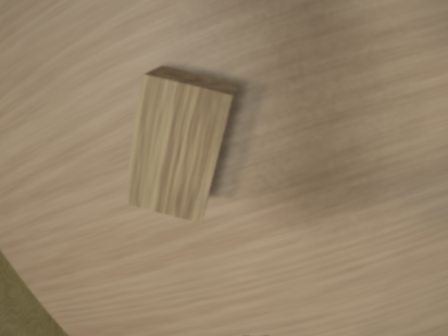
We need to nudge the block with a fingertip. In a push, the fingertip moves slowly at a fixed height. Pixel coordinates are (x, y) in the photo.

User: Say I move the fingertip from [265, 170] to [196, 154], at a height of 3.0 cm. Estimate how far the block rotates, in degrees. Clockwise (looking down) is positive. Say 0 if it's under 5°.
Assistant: 0
